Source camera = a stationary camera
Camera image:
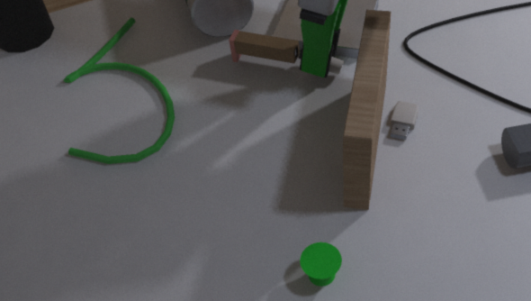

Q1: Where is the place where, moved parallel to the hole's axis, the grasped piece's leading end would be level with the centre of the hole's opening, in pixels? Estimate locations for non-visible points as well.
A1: (296,52)
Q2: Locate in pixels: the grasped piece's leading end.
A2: (300,53)
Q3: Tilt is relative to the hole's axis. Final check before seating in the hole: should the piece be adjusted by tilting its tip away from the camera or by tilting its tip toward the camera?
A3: It should be adjusted by tilting its tip 10° away from the camera.
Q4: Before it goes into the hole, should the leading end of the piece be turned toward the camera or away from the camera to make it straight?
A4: away
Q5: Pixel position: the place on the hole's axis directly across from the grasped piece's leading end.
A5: (300,52)
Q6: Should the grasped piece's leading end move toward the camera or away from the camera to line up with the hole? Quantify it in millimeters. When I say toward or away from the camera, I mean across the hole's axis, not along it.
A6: Hard to tell from this view: probably between 2.0 mm toward and 11.0 mm away. A closer look or another angle would help.
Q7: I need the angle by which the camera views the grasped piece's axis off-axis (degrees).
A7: 85 deg
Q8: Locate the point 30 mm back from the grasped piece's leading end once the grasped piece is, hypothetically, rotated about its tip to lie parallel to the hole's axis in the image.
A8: (335,59)
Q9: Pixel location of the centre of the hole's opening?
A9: (296,52)
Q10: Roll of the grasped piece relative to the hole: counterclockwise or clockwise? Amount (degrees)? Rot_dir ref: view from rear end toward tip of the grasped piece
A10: Unclear from this view: probably between 20 deg clockwise and 26 deg counterclockwise. I'd look again from closer, or from another side.
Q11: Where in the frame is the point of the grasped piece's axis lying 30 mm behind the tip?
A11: (334,65)
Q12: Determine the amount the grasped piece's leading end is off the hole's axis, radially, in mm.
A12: 1.2 mm
